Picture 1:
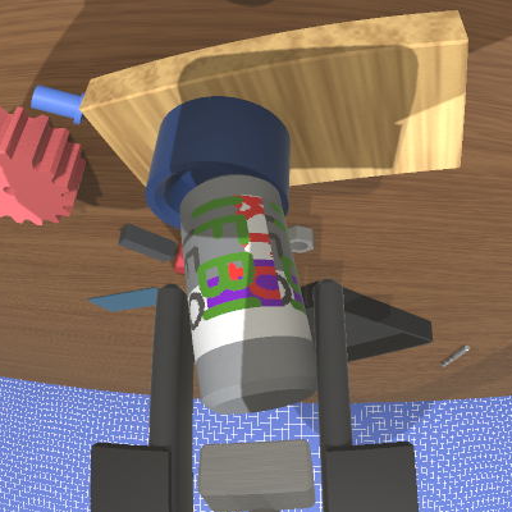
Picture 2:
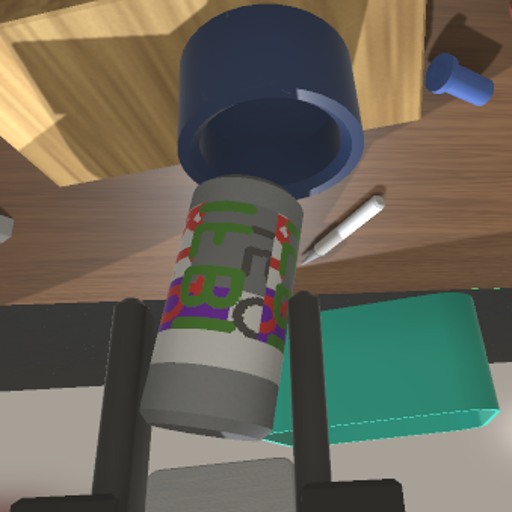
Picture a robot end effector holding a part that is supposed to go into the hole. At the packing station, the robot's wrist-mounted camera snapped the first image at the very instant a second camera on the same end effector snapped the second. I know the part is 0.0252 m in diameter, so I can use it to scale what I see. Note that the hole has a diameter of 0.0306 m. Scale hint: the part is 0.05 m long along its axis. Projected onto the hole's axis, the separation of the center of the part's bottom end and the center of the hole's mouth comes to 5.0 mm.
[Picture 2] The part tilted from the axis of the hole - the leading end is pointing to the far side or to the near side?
Near side

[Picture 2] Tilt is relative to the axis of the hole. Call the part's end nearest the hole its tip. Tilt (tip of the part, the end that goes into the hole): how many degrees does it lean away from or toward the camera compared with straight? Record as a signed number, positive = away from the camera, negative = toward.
-2°

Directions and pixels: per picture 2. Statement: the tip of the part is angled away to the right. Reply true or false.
true

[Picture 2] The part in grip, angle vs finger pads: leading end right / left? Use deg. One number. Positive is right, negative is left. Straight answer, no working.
10

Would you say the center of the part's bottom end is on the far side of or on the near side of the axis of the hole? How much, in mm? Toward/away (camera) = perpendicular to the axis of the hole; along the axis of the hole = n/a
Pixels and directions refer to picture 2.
10 mm to the far side

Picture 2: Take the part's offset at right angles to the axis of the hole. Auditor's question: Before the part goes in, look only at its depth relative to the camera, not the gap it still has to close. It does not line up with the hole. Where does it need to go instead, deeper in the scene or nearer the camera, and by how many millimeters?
Nearer the camera, 10 mm
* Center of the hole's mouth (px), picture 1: (216, 204)
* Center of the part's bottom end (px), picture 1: (229, 200)
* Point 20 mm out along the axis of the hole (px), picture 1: (209, 272)
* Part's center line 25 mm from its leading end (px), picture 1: (243, 292)
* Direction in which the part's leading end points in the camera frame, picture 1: [-0.22, -0.86, 0.46]
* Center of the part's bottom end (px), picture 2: (249, 200)
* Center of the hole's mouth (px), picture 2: (272, 154)
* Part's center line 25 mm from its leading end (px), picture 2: (229, 304)
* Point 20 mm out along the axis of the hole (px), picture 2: (278, 237)
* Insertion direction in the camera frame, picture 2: [-0.08, -0.90, 0.43]
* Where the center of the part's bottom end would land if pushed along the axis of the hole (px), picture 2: (249, 182)
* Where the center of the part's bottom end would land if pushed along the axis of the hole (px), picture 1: (231, 184)
